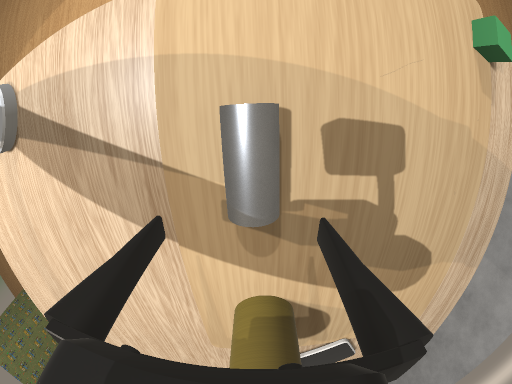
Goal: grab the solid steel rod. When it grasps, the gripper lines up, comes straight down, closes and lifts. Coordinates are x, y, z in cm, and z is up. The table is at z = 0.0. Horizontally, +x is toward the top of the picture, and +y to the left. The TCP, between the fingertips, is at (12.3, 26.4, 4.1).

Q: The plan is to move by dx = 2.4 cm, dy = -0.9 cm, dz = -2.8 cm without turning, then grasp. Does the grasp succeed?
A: Yes

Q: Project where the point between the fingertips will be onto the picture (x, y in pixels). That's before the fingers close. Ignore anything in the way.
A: (254, 175)

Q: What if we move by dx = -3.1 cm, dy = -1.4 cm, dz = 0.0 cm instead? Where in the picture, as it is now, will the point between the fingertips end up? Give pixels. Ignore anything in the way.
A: (262, 269)
